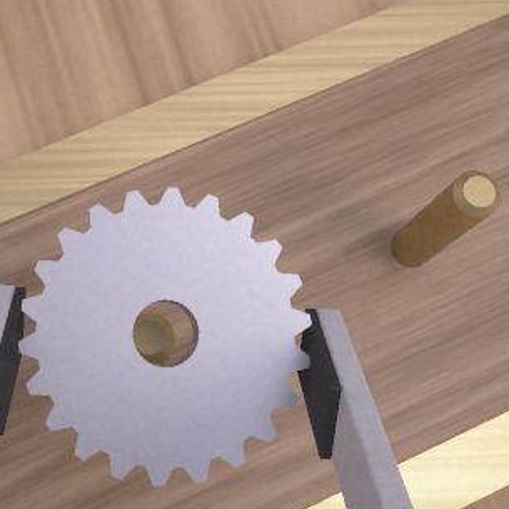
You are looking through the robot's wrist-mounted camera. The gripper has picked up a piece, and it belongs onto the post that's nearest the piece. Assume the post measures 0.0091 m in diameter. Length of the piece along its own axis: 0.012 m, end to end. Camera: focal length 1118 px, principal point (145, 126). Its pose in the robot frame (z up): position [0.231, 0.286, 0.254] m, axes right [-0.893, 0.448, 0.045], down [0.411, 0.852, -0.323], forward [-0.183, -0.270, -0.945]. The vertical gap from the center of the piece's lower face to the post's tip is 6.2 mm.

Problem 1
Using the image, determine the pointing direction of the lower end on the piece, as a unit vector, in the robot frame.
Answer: [-0.07, -0.13, -0.99]
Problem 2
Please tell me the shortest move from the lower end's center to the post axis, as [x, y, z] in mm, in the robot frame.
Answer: [1.5, -1.0, 0.0]
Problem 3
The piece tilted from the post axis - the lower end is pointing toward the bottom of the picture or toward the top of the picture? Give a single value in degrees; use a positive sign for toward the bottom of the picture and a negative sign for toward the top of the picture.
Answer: -9
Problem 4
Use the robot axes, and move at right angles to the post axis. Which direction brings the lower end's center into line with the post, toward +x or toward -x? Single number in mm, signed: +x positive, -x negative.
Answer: 1.5
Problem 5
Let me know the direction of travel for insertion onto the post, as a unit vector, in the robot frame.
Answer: [0.00, 0.00, -1.00]
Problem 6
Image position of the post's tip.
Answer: (149, 337)
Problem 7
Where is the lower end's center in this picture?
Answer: (161, 333)
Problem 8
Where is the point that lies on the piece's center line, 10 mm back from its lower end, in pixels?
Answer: (165, 333)
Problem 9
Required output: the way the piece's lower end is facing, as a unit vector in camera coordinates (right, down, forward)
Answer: [-0.04, 0.18, 0.98]
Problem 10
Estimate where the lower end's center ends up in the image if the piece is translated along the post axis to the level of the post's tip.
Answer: (159, 338)
